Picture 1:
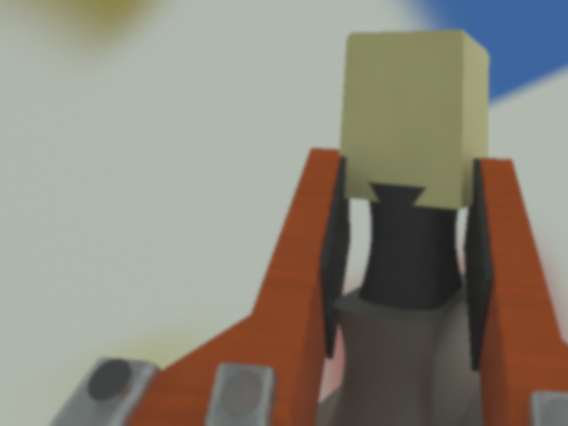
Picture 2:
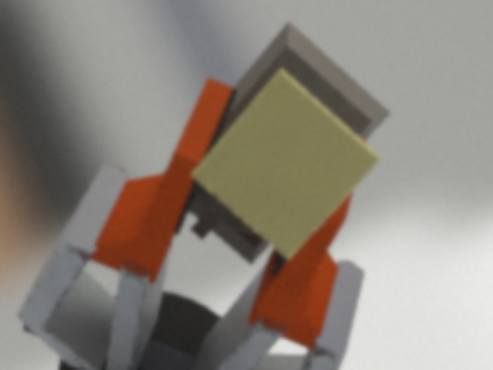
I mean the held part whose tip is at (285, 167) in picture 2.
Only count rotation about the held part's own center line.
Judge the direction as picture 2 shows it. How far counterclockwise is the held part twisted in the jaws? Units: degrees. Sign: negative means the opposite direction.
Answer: -19
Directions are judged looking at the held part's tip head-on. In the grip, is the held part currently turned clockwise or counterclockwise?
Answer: clockwise
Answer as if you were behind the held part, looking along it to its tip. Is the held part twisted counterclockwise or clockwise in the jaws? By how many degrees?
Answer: 19° counterclockwise
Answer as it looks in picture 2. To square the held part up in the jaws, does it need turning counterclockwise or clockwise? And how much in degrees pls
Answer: 19° counterclockwise
